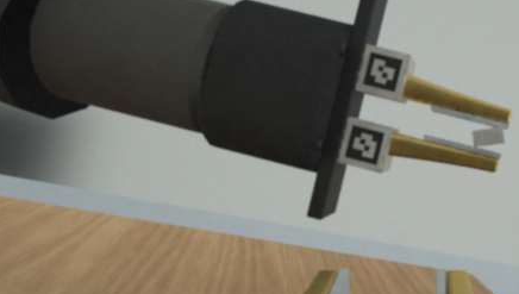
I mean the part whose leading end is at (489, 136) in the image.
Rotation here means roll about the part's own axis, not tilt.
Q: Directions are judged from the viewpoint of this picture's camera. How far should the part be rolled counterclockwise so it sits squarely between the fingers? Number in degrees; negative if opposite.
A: -22
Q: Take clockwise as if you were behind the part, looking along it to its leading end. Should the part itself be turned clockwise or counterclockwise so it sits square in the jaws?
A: counterclockwise
